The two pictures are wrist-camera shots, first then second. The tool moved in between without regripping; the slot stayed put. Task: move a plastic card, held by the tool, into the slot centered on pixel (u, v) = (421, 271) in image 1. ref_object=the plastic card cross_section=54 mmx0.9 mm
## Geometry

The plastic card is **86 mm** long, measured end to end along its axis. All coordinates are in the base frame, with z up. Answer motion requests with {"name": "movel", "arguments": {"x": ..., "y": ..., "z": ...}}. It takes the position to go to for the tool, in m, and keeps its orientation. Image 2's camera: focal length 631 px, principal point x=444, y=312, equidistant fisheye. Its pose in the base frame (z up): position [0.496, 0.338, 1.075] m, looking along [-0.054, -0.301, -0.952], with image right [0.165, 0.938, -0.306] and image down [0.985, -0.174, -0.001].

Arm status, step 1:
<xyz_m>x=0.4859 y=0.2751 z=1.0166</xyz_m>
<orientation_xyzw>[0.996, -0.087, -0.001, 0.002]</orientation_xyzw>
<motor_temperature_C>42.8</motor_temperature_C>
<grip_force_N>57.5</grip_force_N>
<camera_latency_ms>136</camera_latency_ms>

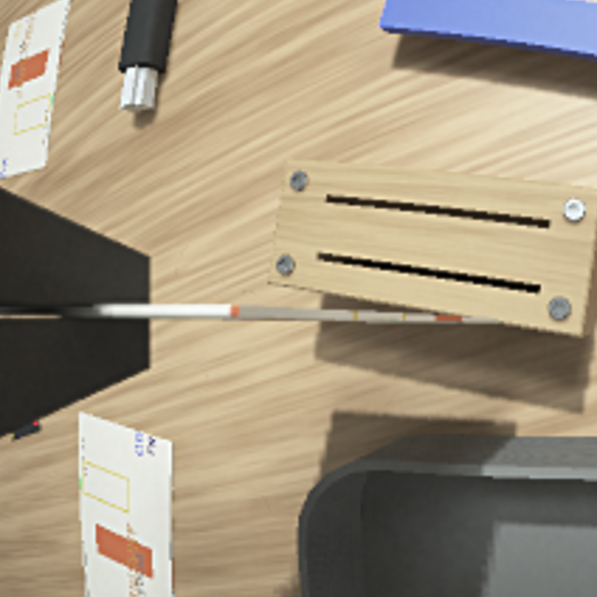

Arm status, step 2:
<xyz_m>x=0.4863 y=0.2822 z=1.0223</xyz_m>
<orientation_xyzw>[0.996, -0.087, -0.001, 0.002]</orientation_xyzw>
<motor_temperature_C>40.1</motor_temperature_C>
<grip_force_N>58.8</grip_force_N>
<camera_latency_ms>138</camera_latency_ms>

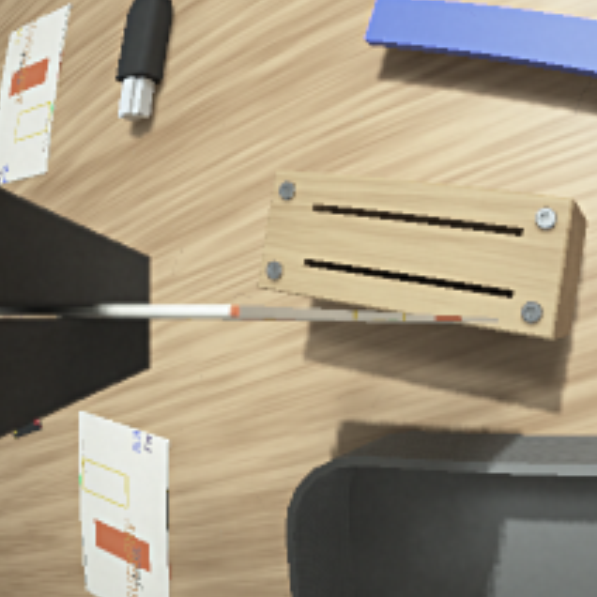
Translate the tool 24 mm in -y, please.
{"name": "movel", "arguments": {"x": 0.4863, "y": 0.2582, "z": 1.0223}}
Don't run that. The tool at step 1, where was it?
x=0.4859 y=0.2751 z=1.0166
